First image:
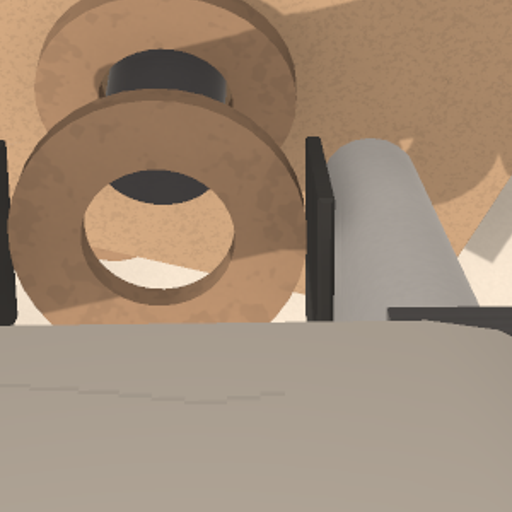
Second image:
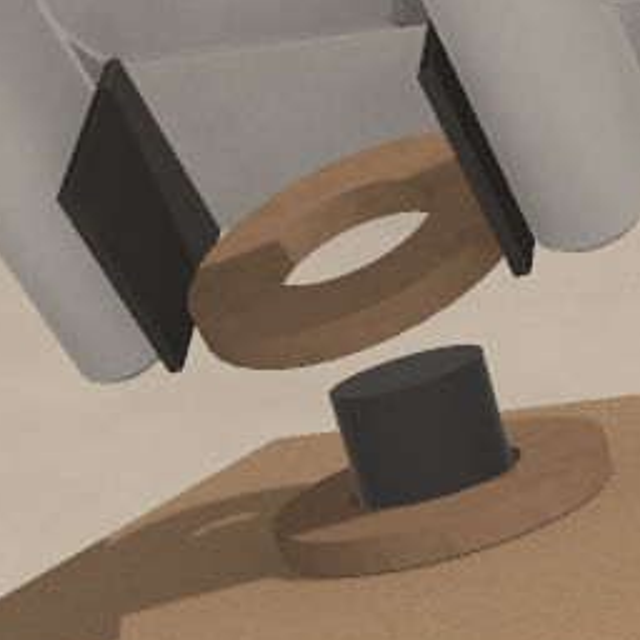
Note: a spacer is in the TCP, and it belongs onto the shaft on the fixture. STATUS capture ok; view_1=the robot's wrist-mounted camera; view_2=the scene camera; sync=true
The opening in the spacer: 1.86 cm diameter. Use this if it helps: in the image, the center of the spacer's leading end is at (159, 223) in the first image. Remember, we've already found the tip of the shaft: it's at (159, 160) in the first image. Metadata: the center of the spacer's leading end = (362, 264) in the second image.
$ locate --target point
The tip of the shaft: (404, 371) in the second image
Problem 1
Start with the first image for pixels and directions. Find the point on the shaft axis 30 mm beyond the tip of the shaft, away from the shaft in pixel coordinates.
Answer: (139, 343)

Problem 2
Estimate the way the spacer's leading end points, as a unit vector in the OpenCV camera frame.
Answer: [-0.01, -0.41, 0.91]

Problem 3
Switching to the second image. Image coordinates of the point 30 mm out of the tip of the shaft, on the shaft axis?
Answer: (324, 87)

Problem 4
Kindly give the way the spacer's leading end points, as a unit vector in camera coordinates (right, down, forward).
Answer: [0.45, 0.73, 0.52]

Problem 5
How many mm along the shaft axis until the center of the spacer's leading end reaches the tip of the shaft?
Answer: 12.0 mm

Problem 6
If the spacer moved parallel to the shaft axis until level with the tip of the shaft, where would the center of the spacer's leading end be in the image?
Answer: (394, 375)

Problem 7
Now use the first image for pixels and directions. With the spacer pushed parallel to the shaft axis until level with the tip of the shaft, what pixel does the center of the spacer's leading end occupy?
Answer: (166, 156)

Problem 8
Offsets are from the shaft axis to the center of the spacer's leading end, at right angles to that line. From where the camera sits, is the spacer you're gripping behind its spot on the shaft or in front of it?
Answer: In front

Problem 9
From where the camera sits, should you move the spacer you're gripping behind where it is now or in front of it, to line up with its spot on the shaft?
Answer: Behind

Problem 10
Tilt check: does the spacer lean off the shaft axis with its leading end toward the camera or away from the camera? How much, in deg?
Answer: away, 19°

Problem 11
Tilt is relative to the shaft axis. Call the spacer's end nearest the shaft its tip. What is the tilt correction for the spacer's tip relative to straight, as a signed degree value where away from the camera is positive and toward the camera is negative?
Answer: -19°

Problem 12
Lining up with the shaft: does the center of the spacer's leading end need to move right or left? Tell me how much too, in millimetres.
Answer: left, 0.9 mm

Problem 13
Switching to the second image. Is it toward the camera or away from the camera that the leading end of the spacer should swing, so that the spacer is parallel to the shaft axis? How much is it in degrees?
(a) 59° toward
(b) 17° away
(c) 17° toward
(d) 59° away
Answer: c

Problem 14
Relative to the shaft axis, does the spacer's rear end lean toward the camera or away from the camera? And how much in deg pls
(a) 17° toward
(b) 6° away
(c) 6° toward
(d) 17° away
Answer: a

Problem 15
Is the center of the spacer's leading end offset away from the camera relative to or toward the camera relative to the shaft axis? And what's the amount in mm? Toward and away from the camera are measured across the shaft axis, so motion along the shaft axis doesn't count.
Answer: toward, 0.3 mm
